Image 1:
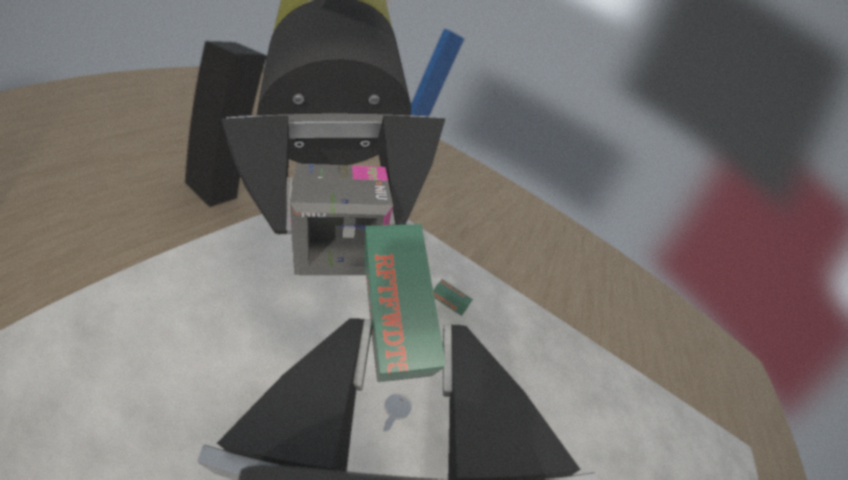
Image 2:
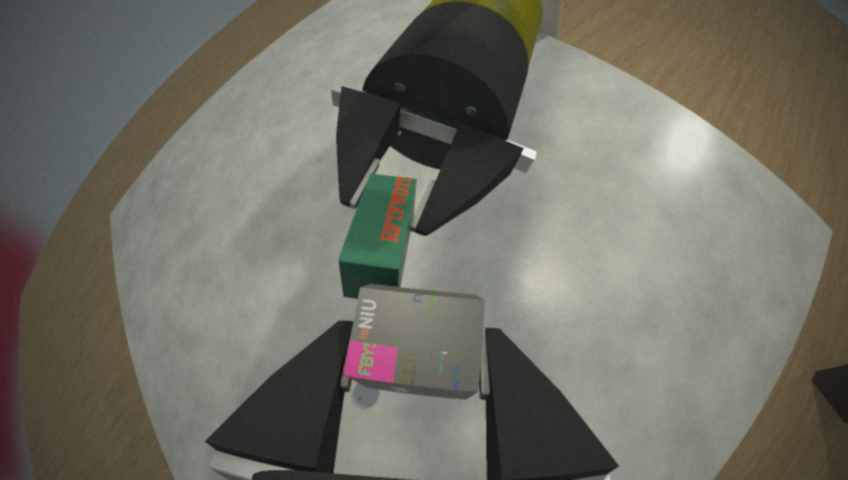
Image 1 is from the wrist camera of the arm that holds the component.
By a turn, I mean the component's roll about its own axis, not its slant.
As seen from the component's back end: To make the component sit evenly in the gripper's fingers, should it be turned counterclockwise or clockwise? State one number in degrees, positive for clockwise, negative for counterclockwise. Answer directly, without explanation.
-8

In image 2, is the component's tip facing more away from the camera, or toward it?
Toward

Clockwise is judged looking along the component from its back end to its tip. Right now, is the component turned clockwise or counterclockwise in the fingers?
Clockwise

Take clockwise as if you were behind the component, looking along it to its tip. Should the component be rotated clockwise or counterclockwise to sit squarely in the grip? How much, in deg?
8 degrees counterclockwise

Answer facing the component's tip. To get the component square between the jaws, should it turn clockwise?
Yes
